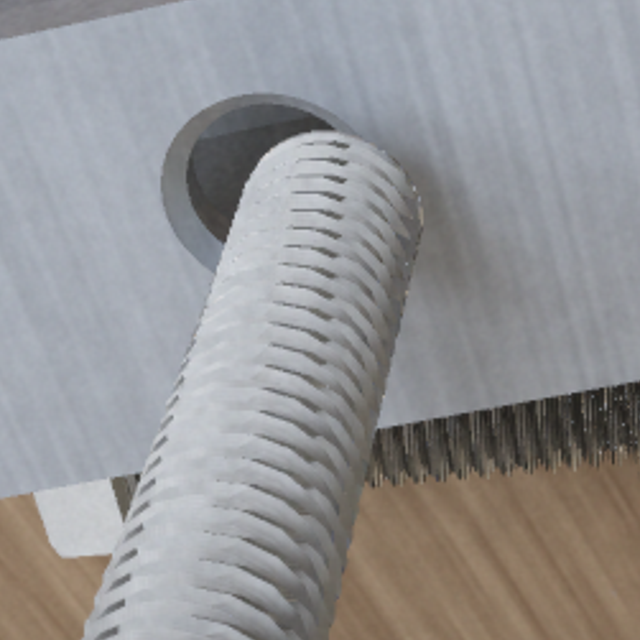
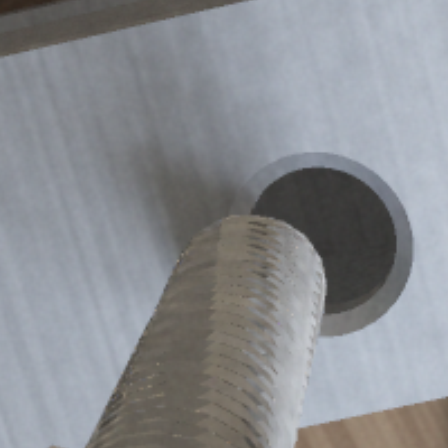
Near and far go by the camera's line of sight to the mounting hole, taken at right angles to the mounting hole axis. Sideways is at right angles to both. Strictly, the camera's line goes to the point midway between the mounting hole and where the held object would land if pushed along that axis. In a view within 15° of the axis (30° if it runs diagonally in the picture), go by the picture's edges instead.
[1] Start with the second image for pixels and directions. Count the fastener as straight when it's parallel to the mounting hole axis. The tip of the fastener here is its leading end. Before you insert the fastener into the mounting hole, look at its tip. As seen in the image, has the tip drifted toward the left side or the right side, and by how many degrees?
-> The left side, 3 degrees

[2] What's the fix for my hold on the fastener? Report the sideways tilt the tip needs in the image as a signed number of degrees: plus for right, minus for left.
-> 3°

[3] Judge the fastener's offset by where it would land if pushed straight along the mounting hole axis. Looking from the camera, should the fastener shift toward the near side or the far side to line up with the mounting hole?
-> Near side

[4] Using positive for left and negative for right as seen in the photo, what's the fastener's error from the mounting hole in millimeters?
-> +4.2 mm
